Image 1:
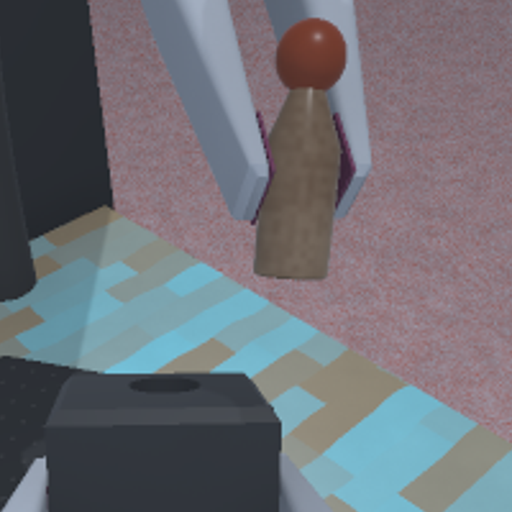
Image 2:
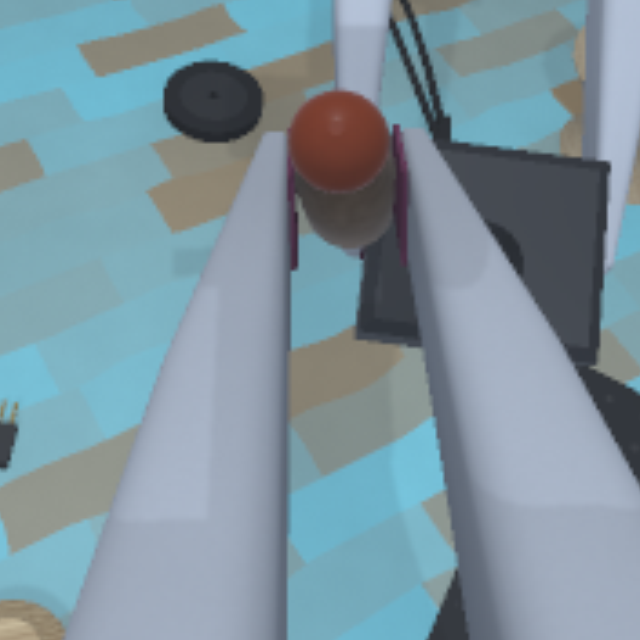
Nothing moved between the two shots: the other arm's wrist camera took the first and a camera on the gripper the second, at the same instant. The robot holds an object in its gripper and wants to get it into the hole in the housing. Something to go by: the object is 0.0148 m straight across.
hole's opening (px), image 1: [164, 384]
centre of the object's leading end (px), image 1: [289, 276]
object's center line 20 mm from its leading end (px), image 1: [299, 171]
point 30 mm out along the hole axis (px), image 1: [163, 239]
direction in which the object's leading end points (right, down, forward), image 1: [-0.05, 0.96, 0.27]
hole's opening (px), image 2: [481, 263]
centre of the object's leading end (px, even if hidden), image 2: [349, 203]
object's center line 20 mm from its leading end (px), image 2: [345, 176]
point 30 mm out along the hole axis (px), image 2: [508, 240]
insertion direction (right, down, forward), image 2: [0.00, 0.28, 0.96]
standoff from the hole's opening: 23 mm
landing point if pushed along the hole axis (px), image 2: [346, 224]
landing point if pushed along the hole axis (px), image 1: [286, 386]

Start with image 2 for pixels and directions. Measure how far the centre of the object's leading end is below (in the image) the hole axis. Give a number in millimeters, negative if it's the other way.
-7

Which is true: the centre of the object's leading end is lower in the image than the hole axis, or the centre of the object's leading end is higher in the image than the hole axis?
higher

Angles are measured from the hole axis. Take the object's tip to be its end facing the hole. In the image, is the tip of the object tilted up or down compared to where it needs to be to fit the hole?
down

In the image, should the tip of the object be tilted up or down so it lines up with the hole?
up
